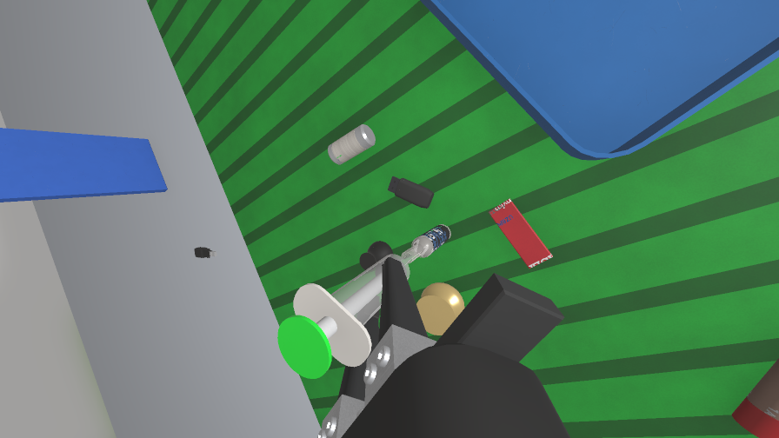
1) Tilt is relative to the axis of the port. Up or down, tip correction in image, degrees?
Down 2°
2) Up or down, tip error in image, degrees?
Up 2°
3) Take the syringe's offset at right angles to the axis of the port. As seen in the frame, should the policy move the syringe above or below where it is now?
Below
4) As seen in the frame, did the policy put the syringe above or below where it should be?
Above
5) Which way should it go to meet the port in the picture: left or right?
Left
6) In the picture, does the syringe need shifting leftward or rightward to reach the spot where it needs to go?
It needs shifting leftward.
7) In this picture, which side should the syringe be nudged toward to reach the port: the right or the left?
It should be nudged toward the left.
